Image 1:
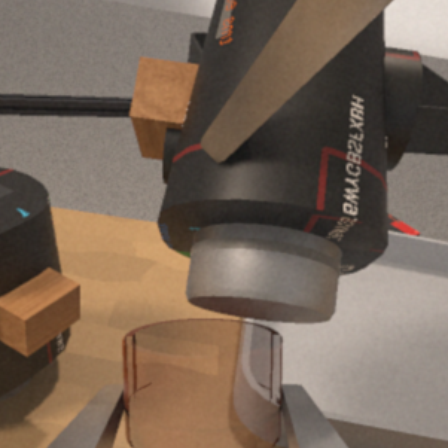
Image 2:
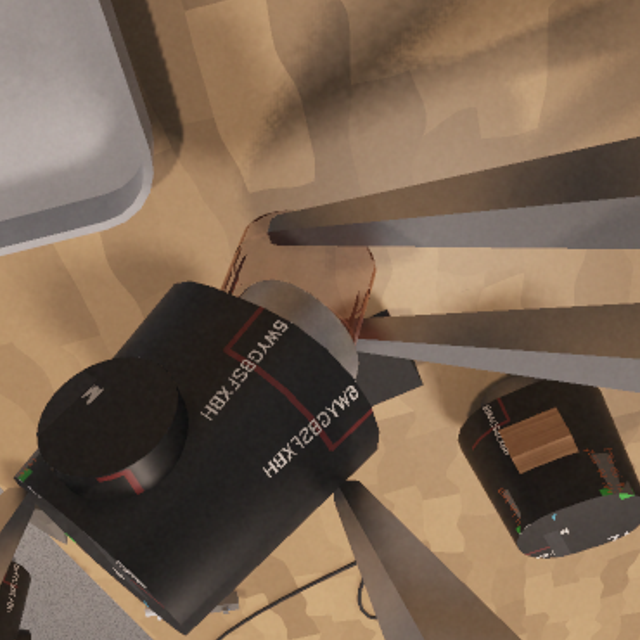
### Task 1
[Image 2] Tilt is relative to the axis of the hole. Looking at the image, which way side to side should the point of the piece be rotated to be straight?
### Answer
Left

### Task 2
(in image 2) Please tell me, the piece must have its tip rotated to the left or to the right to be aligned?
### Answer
To the left.

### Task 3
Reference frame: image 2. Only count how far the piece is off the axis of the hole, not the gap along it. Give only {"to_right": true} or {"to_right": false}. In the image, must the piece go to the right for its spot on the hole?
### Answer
{"to_right": false}

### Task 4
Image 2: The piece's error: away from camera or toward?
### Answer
Toward the camera.

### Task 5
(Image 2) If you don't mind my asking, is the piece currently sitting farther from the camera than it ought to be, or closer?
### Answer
closer

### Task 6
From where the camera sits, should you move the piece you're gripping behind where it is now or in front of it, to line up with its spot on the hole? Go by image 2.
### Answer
Behind
